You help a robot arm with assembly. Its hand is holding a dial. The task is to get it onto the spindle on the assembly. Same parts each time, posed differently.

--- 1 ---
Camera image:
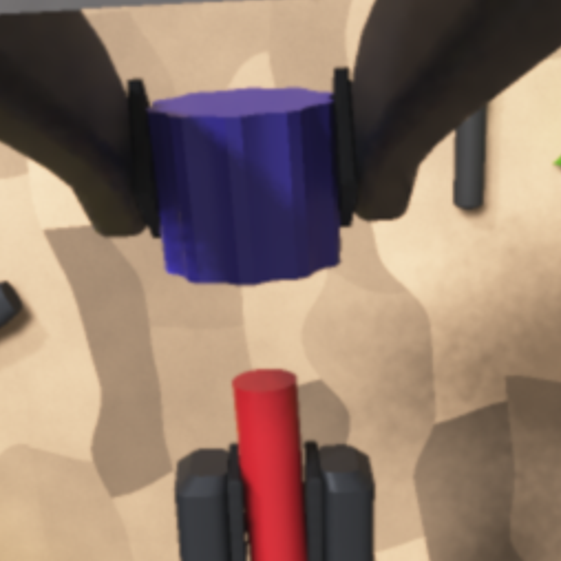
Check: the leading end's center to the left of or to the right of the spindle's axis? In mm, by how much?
0.0 mm

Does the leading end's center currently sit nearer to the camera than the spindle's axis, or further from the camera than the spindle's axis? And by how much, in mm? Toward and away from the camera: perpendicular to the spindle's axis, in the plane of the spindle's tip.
0.0 mm

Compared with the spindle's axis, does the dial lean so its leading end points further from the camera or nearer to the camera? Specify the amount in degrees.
0°

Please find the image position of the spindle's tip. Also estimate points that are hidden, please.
[264, 379]

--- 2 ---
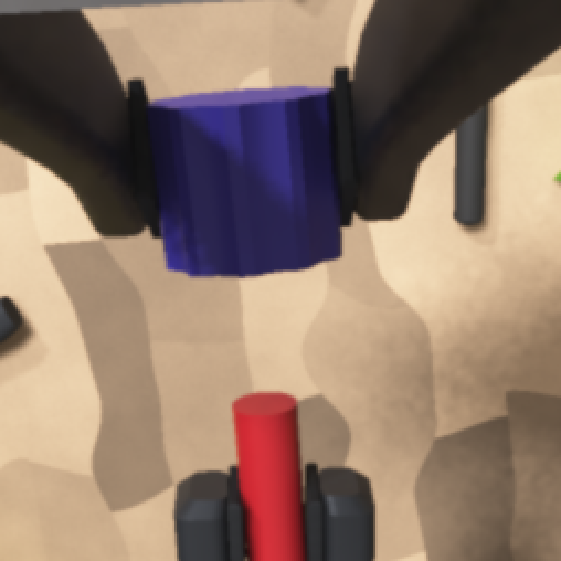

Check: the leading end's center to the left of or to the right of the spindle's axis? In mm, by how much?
0.4 mm right

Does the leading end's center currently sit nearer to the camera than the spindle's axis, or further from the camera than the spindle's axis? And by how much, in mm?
1.7 mm further

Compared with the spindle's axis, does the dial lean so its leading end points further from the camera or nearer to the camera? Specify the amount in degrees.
3° nearer

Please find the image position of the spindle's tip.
[264, 403]

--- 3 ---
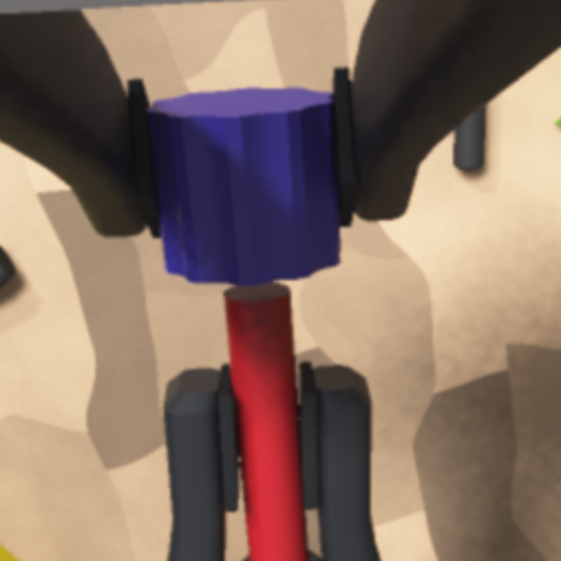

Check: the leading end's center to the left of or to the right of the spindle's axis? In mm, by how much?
0.0 mm

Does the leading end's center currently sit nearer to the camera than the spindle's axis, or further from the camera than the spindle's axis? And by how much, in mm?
0.0 mm

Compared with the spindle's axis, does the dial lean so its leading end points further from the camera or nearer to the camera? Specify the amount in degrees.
0°

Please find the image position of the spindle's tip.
[256, 291]

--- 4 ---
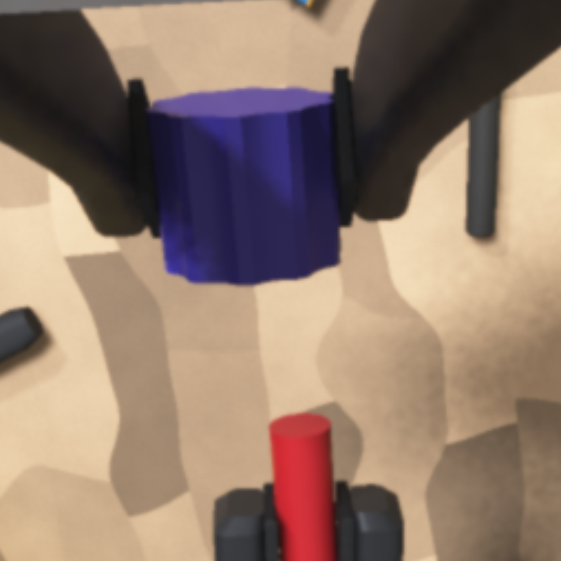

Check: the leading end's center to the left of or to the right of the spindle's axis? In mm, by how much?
4.4 mm left

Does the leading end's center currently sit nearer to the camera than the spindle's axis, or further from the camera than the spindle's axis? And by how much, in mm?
3.8 mm nearer

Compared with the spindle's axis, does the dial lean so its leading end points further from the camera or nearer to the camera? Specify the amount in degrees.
0°

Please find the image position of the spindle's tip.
[299, 424]

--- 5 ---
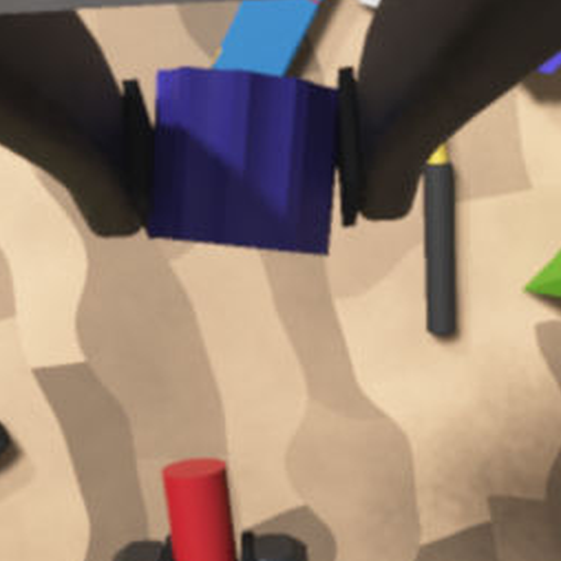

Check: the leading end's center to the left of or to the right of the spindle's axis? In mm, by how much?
9.3 mm right

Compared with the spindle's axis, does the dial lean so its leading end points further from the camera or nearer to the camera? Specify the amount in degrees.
6° nearer

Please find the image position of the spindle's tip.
[193, 467]

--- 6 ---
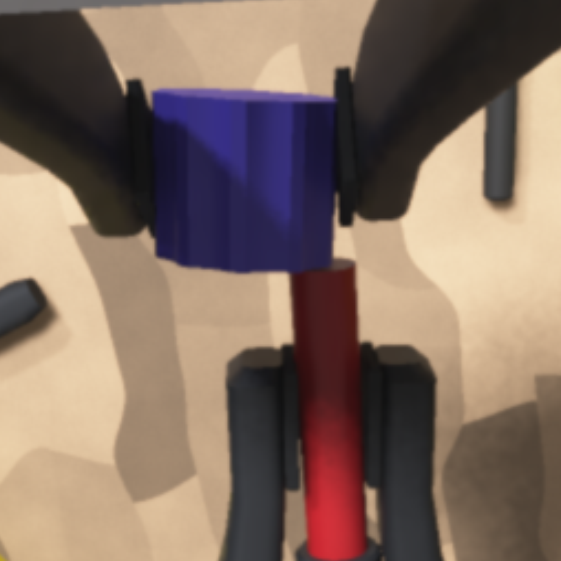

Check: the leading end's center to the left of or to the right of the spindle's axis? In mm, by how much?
9.5 mm left

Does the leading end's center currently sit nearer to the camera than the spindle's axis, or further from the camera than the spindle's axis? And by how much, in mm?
0.7 mm nearer

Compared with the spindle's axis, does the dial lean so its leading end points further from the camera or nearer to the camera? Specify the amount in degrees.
1° nearer

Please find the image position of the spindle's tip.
[321, 264]

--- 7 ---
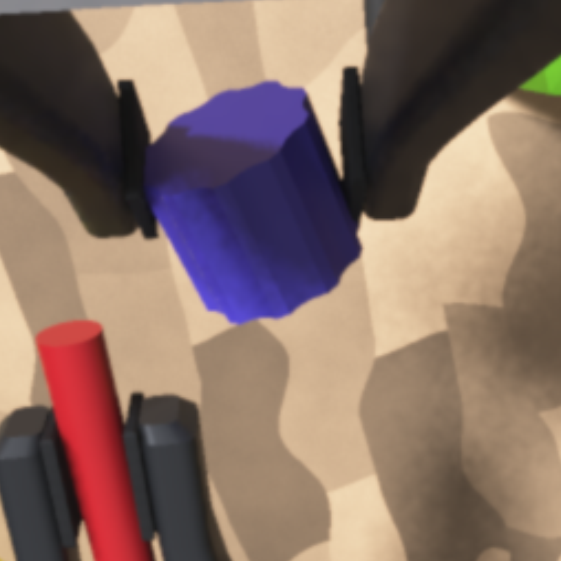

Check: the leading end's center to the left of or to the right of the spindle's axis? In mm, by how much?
28.4 mm right

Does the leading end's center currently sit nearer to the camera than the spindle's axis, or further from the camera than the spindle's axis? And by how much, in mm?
0.2 mm further

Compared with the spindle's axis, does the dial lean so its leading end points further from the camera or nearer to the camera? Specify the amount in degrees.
12° further

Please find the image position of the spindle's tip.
[68, 332]

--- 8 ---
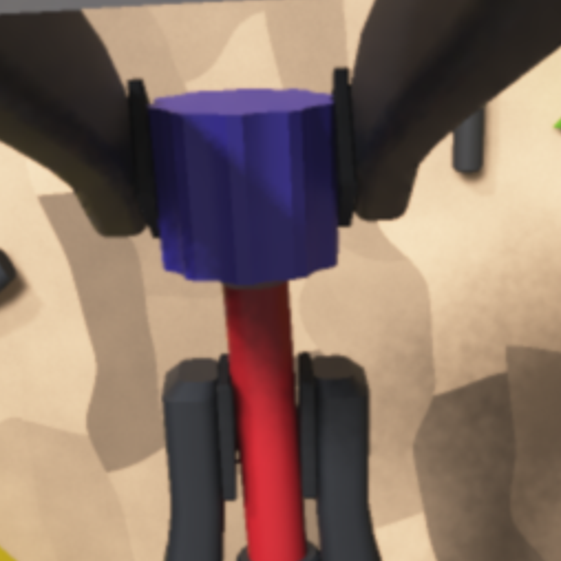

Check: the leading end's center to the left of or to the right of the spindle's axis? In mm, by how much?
0.2 mm left

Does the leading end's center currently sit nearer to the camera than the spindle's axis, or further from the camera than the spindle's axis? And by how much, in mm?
1.6 mm nearer

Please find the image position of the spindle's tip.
[255, 280]
